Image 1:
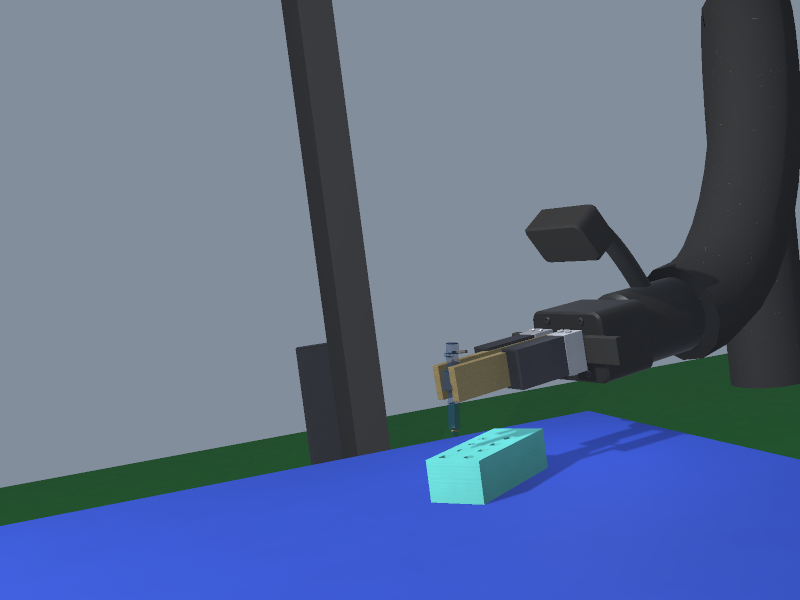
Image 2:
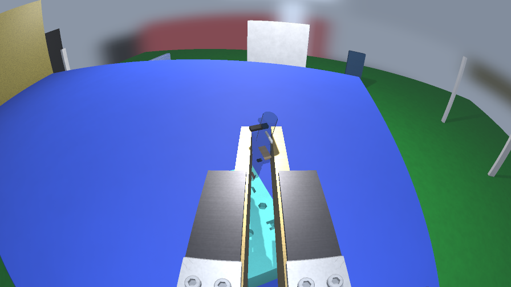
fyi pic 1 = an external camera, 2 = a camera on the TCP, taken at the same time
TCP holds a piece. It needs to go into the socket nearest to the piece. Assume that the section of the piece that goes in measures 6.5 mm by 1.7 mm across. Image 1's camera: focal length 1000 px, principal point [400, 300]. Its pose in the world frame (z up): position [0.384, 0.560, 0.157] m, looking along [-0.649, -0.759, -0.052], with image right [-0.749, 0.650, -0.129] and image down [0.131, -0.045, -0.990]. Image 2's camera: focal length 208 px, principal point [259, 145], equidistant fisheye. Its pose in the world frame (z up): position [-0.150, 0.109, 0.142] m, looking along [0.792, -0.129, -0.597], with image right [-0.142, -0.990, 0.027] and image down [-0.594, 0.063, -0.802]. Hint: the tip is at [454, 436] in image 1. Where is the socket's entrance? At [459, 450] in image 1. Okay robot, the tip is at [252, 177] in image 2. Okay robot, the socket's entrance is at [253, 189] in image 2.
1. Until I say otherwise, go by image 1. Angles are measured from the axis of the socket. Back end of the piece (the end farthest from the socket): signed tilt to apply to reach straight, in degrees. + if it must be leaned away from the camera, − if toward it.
-15°
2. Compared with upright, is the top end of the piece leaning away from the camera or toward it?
away
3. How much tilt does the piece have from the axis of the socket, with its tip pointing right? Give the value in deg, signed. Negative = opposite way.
-6
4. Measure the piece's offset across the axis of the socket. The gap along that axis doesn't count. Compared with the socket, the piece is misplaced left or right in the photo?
Left
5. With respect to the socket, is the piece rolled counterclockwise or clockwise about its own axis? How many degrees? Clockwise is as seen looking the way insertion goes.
Unclear from this view: probably between 8° clockwise and 21° counterclockwise. A closer look or another angle would help.
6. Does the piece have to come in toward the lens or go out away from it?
out
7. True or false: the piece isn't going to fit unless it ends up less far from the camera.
False
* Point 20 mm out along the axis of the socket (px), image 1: [455, 419]
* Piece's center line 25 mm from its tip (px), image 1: [453, 397]
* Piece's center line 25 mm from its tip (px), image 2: [258, 157]
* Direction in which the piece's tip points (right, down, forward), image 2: [-0.18, 0.63, 0.75]
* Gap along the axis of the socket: 0.95 cm
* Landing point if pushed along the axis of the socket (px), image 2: [252, 186]
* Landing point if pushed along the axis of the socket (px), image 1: [456, 451]
